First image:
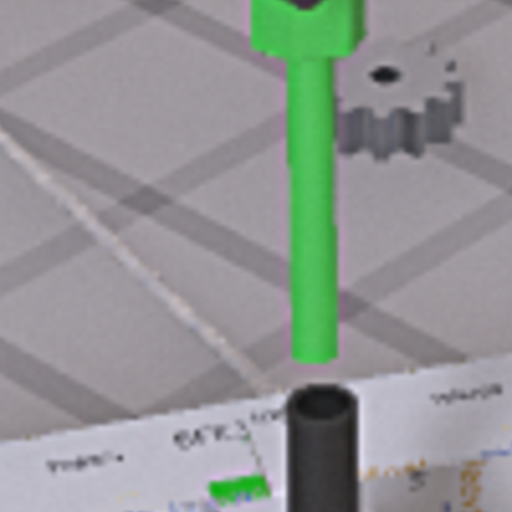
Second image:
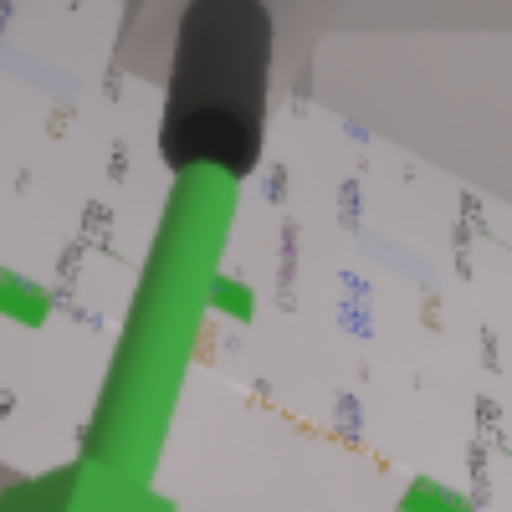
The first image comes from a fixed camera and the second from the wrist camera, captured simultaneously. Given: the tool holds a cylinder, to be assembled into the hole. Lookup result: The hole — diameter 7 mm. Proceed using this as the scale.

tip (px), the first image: [315, 354]
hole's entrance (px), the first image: [322, 404]
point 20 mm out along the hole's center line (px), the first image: [320, 278]
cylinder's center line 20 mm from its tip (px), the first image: [312, 212]
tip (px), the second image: [206, 190]
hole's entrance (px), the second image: [210, 141]
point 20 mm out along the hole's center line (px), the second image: [196, 245]
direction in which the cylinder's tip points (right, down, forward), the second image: [0.13, -0.44, 0.89]
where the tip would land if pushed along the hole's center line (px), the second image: [211, 153]
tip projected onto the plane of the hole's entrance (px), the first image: [315, 400]
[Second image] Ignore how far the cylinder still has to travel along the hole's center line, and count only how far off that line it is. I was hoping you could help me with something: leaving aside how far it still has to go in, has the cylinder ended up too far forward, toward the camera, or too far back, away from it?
back
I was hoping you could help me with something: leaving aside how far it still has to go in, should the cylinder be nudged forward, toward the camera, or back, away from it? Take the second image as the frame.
forward
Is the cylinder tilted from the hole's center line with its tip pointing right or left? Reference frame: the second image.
right
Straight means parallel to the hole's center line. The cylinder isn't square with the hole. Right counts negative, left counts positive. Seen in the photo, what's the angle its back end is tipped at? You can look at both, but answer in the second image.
6°
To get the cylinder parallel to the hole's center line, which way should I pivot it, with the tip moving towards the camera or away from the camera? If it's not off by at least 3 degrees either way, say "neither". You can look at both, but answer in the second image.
away
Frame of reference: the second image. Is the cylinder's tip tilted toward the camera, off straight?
Yes.
